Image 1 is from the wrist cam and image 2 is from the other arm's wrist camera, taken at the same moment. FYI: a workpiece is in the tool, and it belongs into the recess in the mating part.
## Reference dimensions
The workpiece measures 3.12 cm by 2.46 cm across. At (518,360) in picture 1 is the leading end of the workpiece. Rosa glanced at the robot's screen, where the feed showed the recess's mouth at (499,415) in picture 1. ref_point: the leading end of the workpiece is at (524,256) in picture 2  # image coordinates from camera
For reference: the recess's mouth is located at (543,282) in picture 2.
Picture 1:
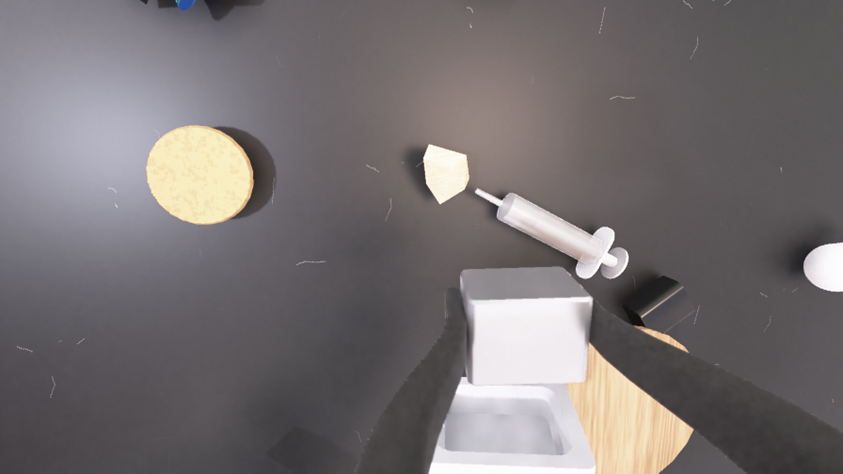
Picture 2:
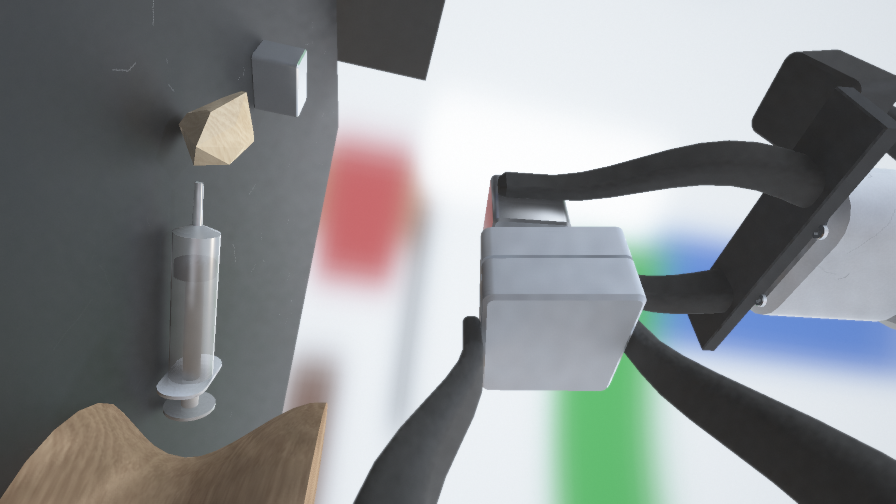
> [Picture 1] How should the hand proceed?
Twist the workpiece 5° clockwise, as seen from its tail end. Shift the workpiece 4.7 mm to the left and 4.3 mm nearer to the camera. Then push it straight in.
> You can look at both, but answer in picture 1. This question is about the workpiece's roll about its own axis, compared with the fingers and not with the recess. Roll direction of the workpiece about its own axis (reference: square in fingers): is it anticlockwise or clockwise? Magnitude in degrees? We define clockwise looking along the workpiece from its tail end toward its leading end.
0°
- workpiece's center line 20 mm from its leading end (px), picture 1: (520,296)
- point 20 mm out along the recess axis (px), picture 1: (501,354)
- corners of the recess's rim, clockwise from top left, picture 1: (445,387), (547,390), (566,450), (442,445)
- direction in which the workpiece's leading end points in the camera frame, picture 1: [0.03, 0.96, 0.28]
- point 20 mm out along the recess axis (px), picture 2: (536,236)
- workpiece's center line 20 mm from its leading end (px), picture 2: (520,217)
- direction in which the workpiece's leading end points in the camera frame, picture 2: [-0.02, 0.72, -0.69]
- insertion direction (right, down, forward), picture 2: [-0.02, 0.72, -0.69]
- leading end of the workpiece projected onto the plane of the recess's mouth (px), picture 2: (529,293)
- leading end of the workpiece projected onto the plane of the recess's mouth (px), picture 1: (516,407)
